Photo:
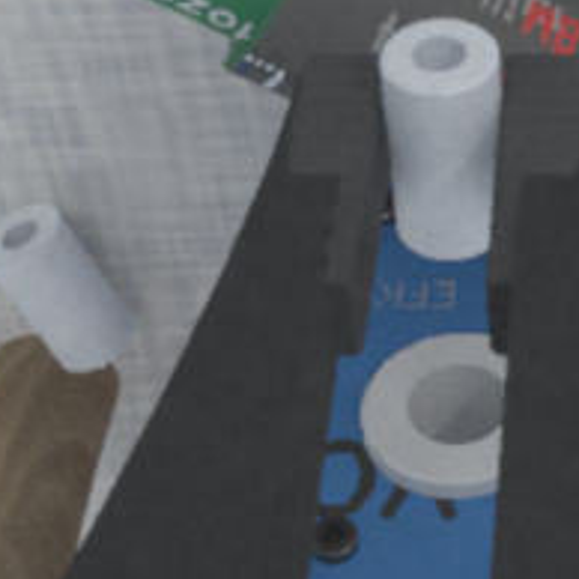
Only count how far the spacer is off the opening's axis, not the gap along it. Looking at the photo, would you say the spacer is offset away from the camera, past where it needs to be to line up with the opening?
No

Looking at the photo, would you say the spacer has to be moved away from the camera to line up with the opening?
Yes

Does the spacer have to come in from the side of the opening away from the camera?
No
